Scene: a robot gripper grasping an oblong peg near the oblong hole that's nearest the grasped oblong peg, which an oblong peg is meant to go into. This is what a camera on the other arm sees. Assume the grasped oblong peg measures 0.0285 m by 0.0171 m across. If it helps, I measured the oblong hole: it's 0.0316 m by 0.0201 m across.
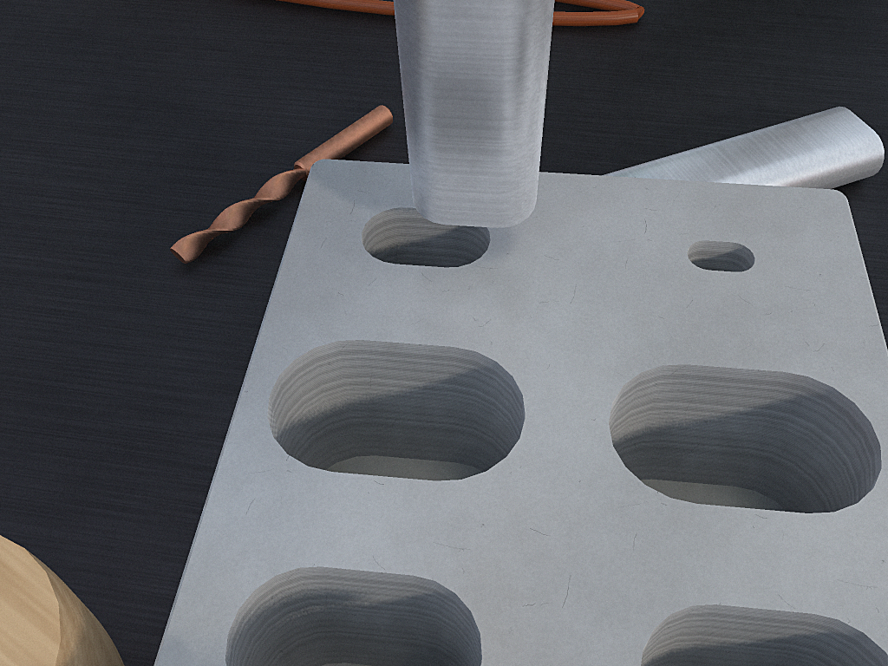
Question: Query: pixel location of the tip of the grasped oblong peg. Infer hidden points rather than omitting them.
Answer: x=474, y=199
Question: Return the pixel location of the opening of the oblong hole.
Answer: x=425, y=236
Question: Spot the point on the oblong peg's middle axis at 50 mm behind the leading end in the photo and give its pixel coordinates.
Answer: x=473, y=29
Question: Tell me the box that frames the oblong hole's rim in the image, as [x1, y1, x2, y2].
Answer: [361, 207, 489, 267]
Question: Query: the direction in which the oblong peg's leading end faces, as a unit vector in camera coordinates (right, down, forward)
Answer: [0.03, 0.50, 0.87]
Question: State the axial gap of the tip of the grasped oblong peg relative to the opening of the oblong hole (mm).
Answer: 13.8 mm
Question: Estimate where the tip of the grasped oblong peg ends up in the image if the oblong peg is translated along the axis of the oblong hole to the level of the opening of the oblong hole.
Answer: x=473, y=242
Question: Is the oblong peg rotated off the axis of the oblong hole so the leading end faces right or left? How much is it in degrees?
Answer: right, 1.1°
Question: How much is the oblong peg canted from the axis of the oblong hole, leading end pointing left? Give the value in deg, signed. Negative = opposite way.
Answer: -1.1
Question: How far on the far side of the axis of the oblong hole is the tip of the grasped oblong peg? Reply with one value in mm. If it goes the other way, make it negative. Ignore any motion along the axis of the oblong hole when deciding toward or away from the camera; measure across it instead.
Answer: -2.4
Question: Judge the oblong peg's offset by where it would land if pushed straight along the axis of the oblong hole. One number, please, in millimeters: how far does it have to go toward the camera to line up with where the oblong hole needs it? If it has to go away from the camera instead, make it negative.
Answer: -2.4 mm
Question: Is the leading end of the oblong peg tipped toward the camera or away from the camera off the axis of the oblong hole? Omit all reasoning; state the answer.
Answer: away
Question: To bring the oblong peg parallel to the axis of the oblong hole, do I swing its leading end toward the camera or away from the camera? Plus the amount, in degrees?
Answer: toward, 10.7°
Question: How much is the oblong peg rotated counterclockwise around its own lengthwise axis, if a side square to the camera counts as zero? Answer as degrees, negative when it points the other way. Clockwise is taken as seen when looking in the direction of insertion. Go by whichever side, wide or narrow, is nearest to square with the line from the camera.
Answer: -4.7
